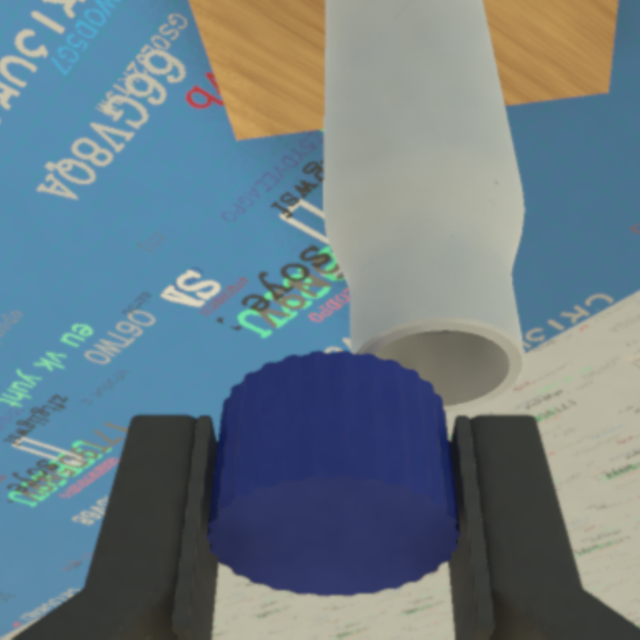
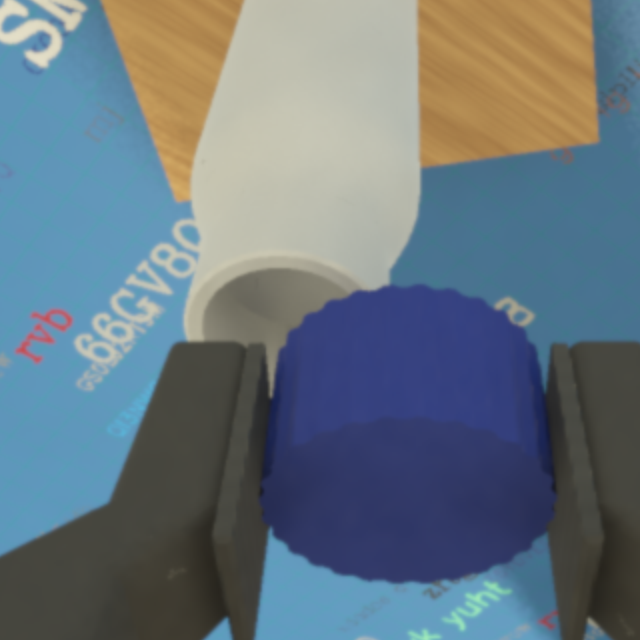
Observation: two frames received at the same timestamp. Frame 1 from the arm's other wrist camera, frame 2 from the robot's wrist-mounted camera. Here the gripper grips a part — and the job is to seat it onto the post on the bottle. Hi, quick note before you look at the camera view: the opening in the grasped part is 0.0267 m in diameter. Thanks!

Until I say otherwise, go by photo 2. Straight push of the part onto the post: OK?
Not yet. Swing the part's rear end 5° towards the camera, pivoting on its leading end. Shift the part 15.4 mm left and 1.6 mm away from the camera. Then push it straight on.
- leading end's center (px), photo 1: (333, 421)
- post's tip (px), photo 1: (437, 371)
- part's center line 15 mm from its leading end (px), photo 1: (333, 519)
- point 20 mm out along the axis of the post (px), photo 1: (450, 500)
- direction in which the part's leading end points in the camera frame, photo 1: [0.00, -0.69, 0.72]
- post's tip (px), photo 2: (285, 333)
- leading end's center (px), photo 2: (408, 378)
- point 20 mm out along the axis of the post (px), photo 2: (268, 454)
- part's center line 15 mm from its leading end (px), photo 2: (407, 484)
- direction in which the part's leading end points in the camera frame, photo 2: [0.00, -0.68, 0.73]
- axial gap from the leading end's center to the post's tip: 8.2 mm
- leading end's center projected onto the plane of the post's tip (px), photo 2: (408, 332)
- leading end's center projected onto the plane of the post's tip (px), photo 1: (333, 371)
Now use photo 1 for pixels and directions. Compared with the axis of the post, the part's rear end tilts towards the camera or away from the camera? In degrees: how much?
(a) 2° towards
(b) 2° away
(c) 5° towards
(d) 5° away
c
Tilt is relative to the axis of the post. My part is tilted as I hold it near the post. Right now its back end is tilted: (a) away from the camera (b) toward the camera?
b
